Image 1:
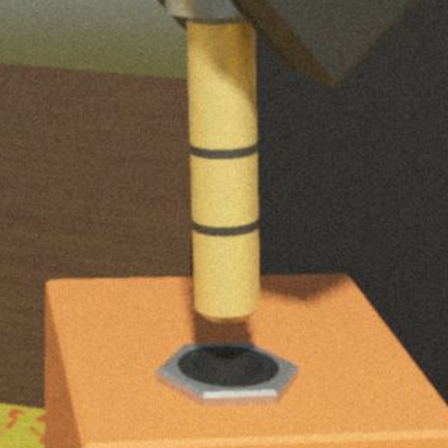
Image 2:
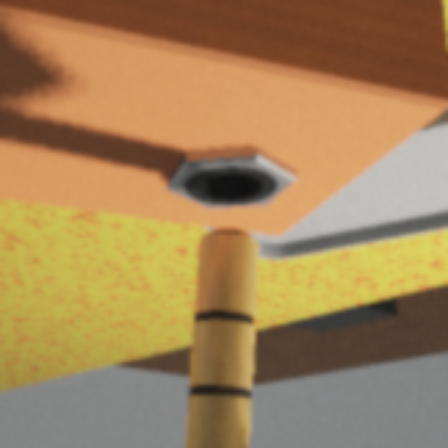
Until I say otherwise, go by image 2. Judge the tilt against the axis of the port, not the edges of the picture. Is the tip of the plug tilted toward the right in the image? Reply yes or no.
yes
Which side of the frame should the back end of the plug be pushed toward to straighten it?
Right
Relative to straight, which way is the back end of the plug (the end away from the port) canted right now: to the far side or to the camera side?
Far side
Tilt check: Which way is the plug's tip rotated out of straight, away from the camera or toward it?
The tip is rotated 2° toward the camera.
